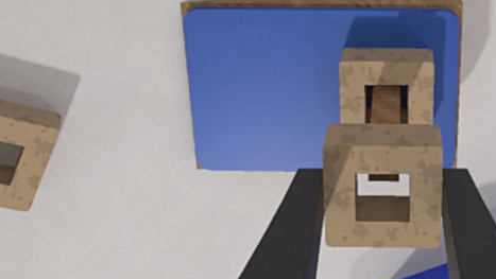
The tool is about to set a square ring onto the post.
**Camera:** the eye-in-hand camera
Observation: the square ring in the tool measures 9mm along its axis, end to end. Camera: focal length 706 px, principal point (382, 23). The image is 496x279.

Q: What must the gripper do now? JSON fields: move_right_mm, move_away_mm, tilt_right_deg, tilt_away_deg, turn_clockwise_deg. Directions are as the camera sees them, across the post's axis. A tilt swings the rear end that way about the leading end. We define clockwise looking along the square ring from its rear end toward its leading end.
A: {"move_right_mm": 0.0, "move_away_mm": -1.0, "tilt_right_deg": 0, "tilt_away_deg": 0, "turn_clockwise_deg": 0}
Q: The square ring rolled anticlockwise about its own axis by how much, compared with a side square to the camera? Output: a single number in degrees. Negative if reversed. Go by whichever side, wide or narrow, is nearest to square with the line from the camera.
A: +2
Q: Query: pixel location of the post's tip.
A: (383, 167)
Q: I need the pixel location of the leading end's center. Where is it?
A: (383, 172)
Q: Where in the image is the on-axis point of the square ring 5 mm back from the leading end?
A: (383, 187)
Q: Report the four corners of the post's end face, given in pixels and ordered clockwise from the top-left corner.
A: (367, 153), (399, 154), (399, 181), (367, 181)
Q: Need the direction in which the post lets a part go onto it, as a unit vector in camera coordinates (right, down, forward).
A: [0.02, -0.33, 0.94]
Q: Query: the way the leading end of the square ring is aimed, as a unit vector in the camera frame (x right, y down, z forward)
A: [0.02, -0.33, 0.94]
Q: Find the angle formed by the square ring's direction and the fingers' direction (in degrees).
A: 1
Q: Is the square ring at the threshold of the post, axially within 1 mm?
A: yes
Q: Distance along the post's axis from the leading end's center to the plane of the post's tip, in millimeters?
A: 0.2 mm
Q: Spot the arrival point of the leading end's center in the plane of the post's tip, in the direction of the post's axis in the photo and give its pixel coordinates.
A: (383, 172)
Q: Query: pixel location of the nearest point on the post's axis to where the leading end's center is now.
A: (383, 168)
